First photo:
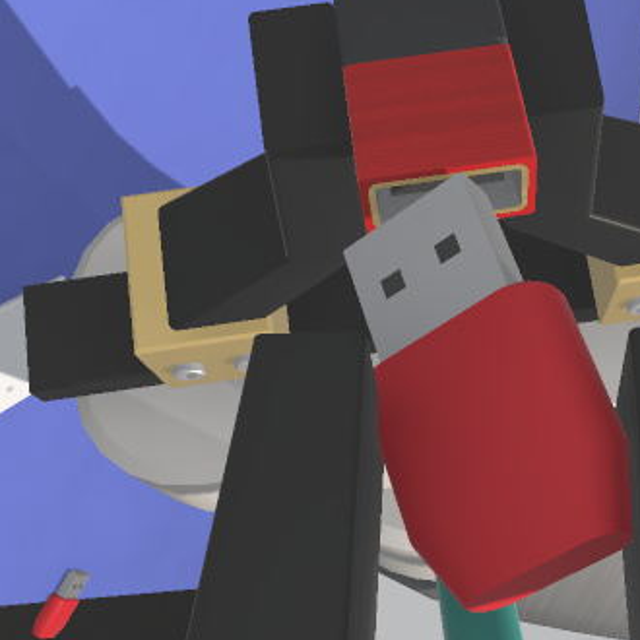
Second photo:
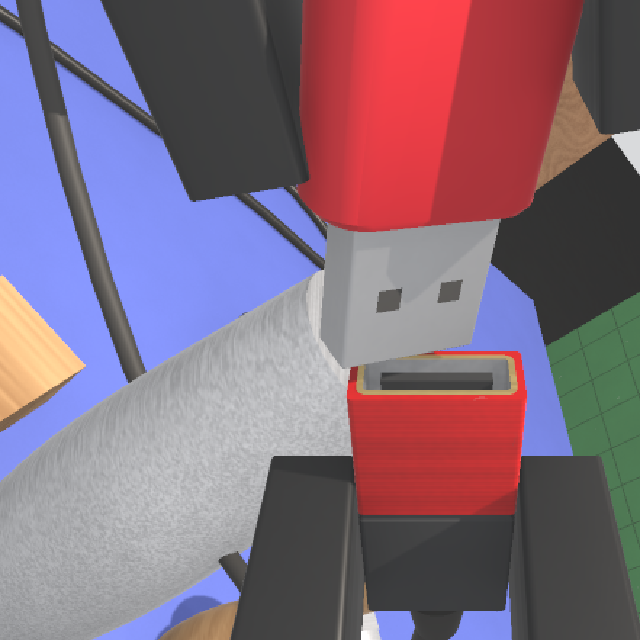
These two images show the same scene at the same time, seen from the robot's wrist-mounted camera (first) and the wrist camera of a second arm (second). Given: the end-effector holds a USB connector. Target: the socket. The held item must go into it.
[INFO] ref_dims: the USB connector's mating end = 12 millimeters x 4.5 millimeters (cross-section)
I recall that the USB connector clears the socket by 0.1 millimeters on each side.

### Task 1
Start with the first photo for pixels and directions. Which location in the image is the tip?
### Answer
(413, 221)

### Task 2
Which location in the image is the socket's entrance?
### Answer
(449, 197)

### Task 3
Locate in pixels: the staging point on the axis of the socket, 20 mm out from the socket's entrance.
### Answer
(487, 404)

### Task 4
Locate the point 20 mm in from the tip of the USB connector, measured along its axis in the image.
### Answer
(493, 431)

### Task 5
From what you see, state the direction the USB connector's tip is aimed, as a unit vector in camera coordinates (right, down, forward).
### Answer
[-0.32, -0.86, 0.41]

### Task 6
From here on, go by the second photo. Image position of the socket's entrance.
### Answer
(436, 374)

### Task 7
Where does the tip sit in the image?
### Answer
(396, 342)

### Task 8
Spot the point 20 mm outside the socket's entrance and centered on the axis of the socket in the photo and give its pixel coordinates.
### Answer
(436, 116)

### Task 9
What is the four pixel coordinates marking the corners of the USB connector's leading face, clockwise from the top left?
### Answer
(318, 338), (445, 316), (471, 346), (341, 371)

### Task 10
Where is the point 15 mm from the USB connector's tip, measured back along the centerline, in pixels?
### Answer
(425, 157)

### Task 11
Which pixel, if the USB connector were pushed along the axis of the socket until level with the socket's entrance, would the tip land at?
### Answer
(397, 369)

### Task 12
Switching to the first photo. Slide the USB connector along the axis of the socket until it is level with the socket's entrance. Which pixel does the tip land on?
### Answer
(409, 196)

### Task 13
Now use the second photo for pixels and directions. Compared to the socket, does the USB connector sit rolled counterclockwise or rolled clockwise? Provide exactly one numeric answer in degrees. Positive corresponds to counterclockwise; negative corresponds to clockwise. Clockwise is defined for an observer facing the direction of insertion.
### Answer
30

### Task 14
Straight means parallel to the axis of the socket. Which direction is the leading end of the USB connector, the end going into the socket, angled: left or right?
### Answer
left

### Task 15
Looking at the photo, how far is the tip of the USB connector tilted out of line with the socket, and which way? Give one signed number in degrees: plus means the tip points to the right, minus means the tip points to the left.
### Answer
-10°

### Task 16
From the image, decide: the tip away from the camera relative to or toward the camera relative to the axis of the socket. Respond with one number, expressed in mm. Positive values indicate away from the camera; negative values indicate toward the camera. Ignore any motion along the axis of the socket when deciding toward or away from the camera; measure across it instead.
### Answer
1

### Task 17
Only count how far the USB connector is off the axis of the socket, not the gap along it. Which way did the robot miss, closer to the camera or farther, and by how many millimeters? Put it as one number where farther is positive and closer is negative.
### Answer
+1 mm

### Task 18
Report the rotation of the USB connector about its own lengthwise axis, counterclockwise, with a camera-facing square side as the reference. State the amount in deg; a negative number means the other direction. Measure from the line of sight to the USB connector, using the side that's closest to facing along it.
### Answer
32

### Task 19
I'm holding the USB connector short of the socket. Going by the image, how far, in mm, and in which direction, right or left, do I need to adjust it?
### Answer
3 mm, right

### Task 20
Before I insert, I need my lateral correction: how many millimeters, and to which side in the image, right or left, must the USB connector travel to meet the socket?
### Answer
3 mm, right

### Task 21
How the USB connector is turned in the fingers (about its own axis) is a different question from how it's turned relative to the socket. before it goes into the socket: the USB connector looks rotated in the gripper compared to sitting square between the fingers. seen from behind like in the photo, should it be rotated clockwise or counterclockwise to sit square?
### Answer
clockwise

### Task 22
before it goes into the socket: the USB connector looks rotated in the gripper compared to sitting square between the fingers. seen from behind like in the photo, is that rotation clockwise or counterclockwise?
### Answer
counterclockwise

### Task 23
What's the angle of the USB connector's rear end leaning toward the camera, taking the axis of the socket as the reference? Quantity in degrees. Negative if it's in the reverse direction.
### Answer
3
